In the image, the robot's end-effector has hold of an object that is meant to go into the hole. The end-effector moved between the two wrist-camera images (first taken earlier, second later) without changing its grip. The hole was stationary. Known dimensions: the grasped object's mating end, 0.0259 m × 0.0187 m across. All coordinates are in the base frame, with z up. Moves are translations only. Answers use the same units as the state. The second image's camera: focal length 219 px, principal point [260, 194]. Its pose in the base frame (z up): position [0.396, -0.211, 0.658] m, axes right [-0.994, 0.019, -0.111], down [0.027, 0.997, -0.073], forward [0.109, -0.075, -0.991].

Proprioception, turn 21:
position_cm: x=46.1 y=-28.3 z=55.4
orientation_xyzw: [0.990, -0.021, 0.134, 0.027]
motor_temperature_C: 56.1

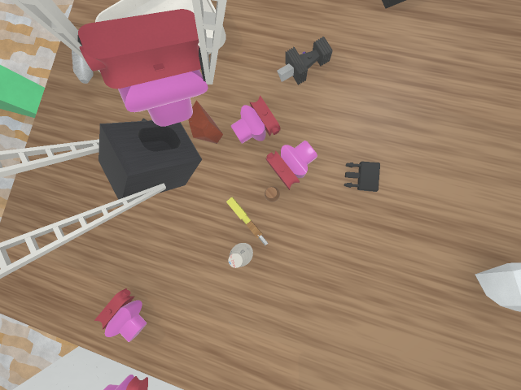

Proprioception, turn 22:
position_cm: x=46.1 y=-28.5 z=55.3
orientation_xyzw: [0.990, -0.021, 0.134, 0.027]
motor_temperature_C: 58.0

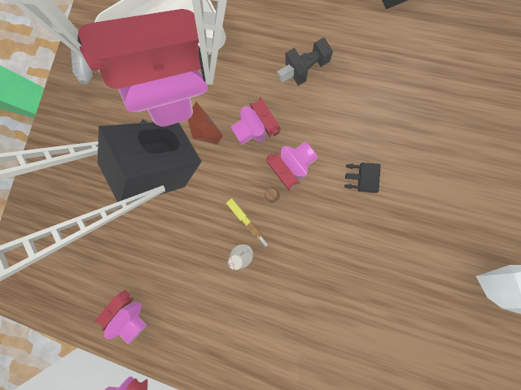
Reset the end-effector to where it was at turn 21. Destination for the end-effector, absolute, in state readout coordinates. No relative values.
x=46.1 y=-28.3 z=55.4

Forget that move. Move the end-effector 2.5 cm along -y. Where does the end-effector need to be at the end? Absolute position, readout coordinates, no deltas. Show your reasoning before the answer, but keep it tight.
Now at x=46.1 y=-28.5 z=55.3
Move by x=0.0 y=-2.5 z=0.0
x: 46.1 + 0.0 = 46.1
y: -28.5 - 2.5 = -31.0
z: 55.3 + 0.0 = 55.3
=> x=46.1 y=-31.0 z=55.3
